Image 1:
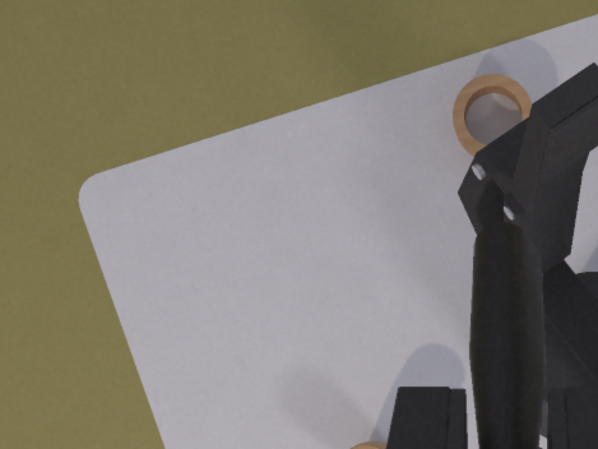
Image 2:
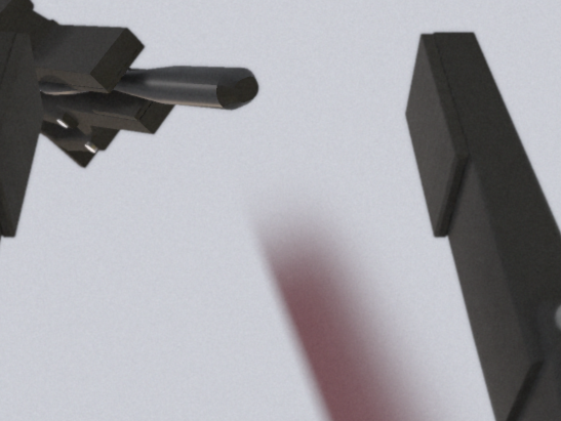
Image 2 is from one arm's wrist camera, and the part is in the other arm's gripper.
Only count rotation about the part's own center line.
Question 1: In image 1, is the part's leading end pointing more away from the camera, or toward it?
away

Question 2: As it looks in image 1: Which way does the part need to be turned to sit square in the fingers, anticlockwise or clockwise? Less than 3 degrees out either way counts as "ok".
clockwise

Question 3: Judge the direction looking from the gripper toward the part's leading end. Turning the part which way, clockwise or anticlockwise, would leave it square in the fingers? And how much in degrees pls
32 degrees clockwise

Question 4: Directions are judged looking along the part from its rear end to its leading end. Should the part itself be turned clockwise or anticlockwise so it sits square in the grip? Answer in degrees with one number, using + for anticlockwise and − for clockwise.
-32

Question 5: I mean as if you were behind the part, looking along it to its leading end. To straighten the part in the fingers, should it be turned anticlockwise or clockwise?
clockwise
